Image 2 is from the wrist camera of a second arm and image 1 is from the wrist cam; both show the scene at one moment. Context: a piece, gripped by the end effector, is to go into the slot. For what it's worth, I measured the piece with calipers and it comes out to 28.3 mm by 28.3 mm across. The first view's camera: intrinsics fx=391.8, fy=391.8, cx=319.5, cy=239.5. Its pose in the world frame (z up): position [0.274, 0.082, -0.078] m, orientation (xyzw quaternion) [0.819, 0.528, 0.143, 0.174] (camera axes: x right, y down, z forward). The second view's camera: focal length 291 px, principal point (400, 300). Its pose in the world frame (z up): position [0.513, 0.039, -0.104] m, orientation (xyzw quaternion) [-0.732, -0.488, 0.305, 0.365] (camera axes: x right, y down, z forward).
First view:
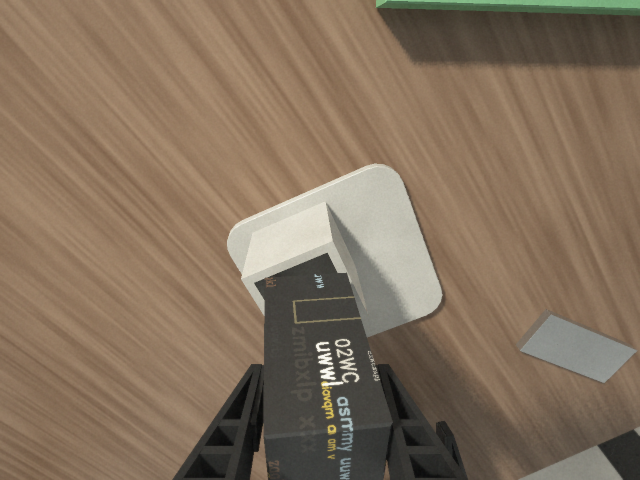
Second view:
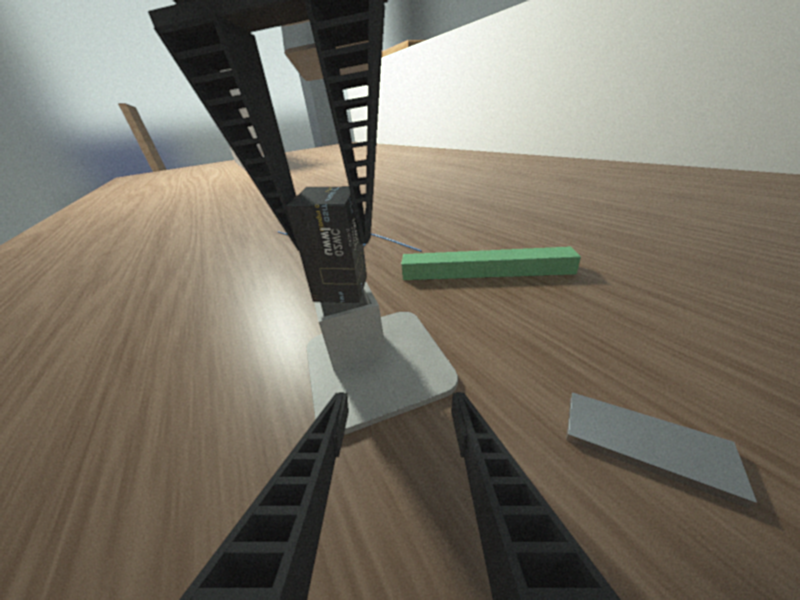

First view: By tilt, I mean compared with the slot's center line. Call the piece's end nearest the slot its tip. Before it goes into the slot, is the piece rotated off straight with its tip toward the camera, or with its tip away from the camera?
It's rotated with its tip toward the camera.
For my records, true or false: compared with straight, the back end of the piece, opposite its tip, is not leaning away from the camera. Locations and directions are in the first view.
False
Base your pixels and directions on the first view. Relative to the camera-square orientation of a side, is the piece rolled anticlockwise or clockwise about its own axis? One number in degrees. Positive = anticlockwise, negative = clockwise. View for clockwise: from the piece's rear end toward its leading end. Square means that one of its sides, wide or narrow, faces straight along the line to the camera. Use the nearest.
-5
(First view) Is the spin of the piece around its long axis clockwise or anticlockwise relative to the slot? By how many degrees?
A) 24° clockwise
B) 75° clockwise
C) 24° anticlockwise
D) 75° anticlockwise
A
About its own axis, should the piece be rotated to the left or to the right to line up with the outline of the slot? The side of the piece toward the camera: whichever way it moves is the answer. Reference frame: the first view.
left
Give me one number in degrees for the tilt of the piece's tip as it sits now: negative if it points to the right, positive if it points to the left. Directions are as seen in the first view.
+4°
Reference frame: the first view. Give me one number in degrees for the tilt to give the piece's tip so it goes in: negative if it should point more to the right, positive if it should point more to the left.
-4°
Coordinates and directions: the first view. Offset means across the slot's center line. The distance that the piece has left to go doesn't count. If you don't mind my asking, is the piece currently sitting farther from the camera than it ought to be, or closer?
closer
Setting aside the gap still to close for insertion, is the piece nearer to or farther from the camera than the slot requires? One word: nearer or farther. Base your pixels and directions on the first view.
nearer
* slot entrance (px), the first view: (307, 298)
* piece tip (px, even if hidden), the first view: (306, 306)
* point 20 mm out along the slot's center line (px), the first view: (308, 333)
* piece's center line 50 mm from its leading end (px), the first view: (323, 434)
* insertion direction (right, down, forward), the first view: [-0.05, -0.44, 0.90]
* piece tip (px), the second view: (341, 289)
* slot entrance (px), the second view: (343, 298)
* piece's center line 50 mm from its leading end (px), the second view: (326, 211)
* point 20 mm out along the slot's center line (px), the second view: (337, 270)
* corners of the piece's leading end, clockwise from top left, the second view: (326, 277), (366, 277), (359, 303), (314, 302)
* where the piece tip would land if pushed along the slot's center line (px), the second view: (343, 297)
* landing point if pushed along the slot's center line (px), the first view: (306, 296)
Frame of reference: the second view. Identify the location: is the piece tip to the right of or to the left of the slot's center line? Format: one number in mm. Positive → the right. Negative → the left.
0
